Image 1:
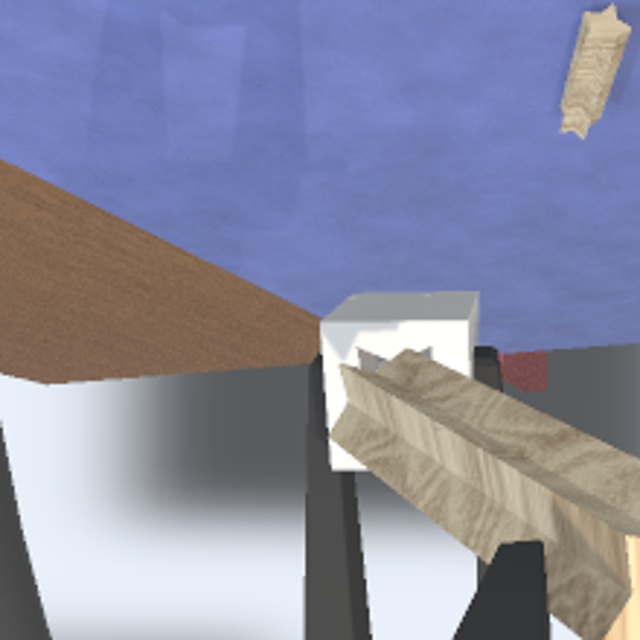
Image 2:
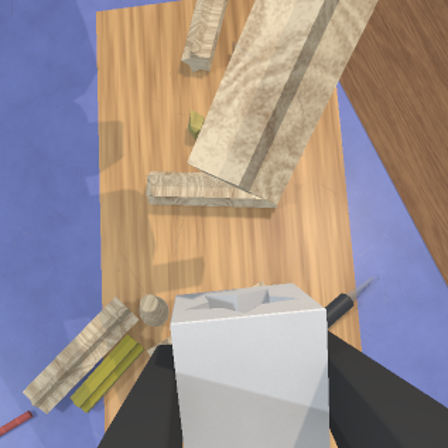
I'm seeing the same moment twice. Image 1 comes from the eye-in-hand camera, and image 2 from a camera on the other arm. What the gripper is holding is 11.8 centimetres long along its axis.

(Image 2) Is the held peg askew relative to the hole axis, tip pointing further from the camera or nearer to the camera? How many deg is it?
0 degrees
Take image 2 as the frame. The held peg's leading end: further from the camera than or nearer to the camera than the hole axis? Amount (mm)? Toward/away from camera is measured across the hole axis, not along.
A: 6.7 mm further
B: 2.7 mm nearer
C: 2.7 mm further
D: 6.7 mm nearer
A
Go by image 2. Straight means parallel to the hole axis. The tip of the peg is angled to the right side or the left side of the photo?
It is angled to the left side.
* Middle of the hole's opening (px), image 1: (397, 397)
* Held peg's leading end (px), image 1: (379, 404)
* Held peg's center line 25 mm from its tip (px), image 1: (421, 430)
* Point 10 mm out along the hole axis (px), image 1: (392, 406)
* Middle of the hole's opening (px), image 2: (239, 300)
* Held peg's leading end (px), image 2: (230, 183)
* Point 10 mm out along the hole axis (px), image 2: (237, 268)
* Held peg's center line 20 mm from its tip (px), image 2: (260, 116)
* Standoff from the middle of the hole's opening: 34.6 mm
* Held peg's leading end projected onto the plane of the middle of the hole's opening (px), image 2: (238, 296)
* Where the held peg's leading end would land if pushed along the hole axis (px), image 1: (397, 374)
